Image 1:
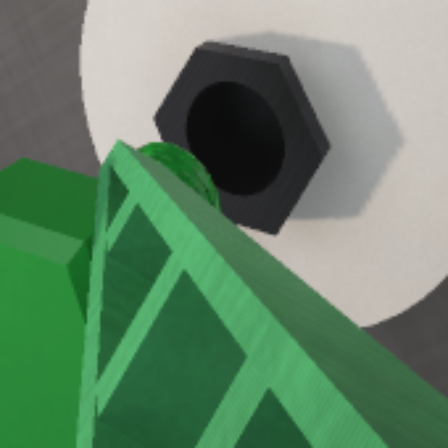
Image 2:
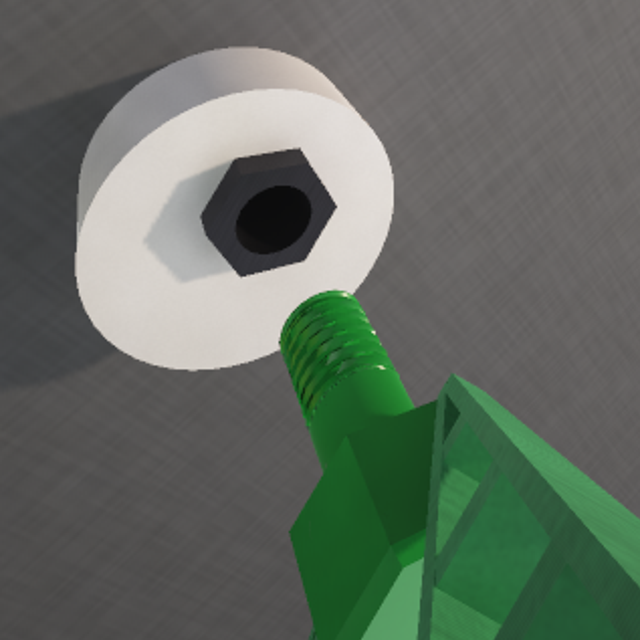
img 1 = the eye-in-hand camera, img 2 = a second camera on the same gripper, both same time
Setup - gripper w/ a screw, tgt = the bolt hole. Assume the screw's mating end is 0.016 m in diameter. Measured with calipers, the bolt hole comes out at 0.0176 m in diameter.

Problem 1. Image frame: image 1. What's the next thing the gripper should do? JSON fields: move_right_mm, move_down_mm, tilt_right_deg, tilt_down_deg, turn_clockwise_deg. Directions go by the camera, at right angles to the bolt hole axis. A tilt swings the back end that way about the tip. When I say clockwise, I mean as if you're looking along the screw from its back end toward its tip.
{"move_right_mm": 0.0, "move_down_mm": 0.0, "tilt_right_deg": 0, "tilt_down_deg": 0, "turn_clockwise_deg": 0}

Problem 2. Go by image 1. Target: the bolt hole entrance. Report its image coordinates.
[233, 137]

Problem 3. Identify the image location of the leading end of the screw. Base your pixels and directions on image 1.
[168, 204]

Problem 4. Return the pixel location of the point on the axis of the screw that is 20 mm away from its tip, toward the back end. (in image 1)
[111, 263]

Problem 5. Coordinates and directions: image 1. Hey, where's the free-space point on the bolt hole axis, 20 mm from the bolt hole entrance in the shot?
[198, 173]

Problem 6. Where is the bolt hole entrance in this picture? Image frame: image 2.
[274, 220]

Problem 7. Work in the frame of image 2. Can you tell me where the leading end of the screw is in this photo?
[321, 325]

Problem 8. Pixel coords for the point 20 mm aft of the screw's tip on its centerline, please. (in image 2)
[361, 419]

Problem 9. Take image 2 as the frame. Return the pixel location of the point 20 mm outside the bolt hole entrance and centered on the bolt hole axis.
[299, 277]

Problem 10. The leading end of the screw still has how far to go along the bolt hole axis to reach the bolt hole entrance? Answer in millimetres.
33.5 mm

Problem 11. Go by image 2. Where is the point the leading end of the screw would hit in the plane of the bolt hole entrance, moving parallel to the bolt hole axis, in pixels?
[274, 220]

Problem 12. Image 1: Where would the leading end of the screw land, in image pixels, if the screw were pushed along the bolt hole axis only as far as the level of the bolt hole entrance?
[234, 137]
